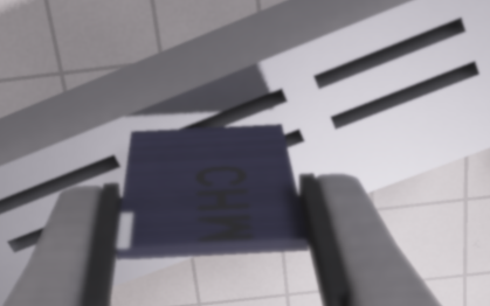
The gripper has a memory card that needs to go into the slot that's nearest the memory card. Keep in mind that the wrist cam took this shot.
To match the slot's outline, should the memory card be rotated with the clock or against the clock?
against
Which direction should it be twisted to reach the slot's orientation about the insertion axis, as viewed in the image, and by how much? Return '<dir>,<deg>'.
counterclockwise,21
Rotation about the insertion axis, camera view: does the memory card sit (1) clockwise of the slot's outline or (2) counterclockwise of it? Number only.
1
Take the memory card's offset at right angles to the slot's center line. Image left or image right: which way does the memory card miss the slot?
Image left
